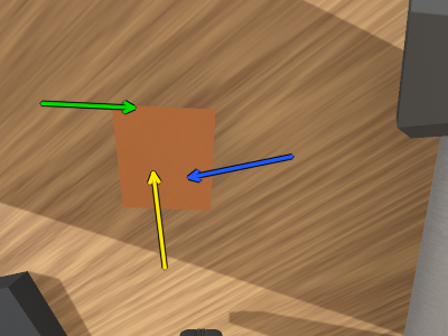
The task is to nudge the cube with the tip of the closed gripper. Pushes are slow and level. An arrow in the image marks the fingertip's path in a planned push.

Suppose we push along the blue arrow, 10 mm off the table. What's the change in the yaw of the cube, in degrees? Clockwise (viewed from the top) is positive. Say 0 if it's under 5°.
23

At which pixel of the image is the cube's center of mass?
(170, 156)

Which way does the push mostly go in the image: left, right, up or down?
left

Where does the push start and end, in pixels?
From (291, 156) to (189, 177)
